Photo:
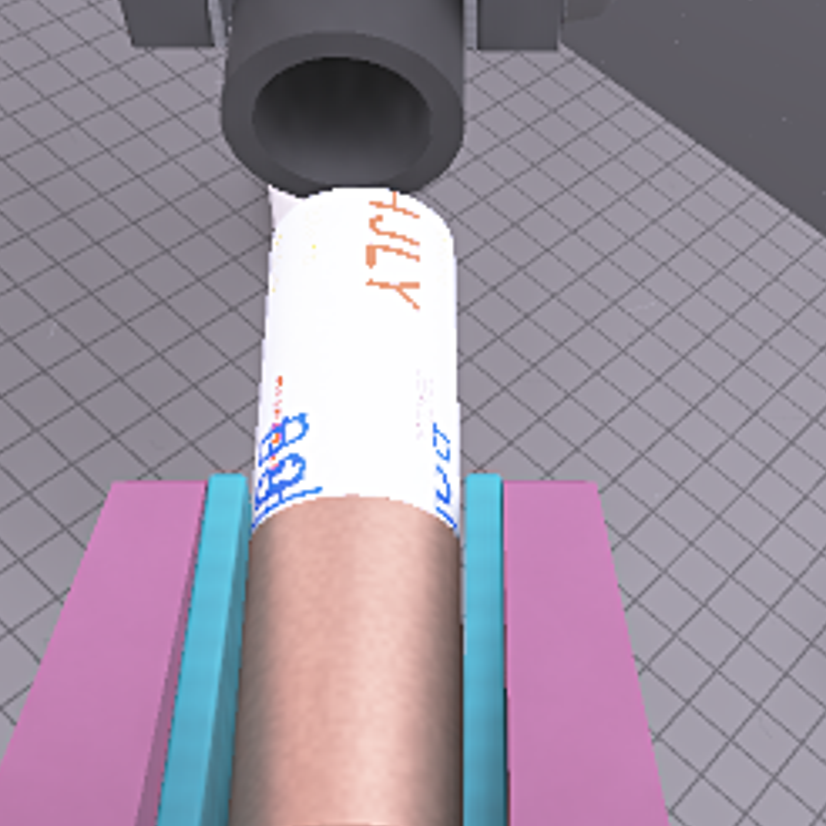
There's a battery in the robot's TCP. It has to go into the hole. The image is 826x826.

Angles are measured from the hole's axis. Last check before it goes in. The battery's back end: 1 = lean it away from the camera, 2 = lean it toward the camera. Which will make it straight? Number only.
1

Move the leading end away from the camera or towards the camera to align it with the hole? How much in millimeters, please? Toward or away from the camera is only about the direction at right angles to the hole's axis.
towards, 1.9 mm

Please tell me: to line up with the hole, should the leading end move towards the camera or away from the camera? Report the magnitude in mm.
towards, 1.9 mm

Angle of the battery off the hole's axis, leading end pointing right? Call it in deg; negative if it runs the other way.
-1

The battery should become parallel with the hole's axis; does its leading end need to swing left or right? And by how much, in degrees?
right, 1 degree
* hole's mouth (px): (342, 124)
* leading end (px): (363, 248)
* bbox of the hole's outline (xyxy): [252, 57, 432, 185]
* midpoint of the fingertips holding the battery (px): (360, 517)
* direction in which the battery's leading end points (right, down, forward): [-0.02, -0.80, 0.60]
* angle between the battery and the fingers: 6 degrees
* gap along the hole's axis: 11.4 mm
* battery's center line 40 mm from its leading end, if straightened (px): (339, 732)
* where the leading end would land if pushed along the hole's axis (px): (368, 143)
